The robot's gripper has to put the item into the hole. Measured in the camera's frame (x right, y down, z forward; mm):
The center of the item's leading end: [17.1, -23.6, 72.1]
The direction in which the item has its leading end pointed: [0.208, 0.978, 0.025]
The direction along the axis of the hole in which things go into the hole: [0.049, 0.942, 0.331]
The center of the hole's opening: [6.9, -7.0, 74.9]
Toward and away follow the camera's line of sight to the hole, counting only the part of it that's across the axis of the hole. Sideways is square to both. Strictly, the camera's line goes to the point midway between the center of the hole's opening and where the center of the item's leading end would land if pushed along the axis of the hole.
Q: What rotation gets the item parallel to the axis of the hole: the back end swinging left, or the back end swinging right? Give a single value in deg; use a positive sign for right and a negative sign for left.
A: 11.9
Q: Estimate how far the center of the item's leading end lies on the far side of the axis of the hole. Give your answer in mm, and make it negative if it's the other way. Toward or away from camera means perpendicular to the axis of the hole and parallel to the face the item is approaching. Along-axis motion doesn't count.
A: 4.4
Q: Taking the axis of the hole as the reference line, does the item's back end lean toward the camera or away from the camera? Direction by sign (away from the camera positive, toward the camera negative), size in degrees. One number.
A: 16.1
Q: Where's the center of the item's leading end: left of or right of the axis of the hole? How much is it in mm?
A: Right, 10.4 mm
